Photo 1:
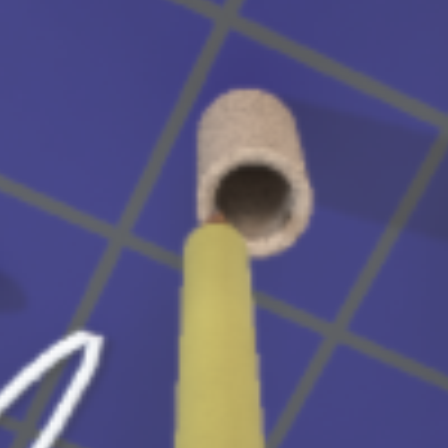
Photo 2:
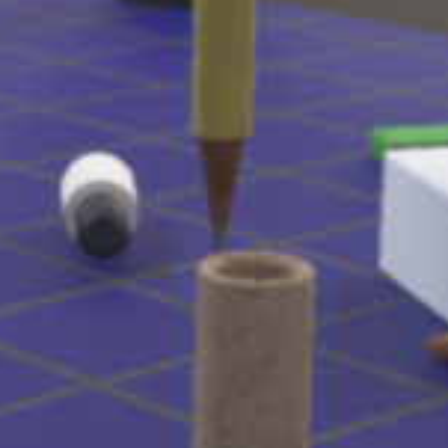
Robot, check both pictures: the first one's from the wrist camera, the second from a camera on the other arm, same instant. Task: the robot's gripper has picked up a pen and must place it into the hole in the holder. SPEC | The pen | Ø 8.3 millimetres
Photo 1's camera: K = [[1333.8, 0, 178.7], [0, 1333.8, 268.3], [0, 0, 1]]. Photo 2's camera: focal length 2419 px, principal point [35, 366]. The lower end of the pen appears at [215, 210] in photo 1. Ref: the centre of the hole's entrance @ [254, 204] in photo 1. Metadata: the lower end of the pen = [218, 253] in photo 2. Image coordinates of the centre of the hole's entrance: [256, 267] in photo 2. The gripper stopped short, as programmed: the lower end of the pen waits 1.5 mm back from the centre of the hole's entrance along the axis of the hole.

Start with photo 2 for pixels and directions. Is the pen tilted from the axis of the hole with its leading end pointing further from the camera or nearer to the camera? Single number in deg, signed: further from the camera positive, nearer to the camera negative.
0
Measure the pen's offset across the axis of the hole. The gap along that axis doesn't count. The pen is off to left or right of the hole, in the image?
Left
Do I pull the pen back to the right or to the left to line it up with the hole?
right
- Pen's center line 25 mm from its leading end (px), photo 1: [216, 274]
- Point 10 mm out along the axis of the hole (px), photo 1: [256, 228]
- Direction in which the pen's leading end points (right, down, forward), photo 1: [0.02, -0.36, 0.93]
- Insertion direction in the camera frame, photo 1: [0.02, -0.36, 0.93]
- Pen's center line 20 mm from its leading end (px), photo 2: [222, 114]
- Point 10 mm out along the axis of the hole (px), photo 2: [258, 198]
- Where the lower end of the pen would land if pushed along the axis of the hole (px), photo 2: [218, 263]
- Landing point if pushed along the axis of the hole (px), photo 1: [215, 206]
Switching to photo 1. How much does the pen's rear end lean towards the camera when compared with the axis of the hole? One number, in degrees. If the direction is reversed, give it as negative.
0
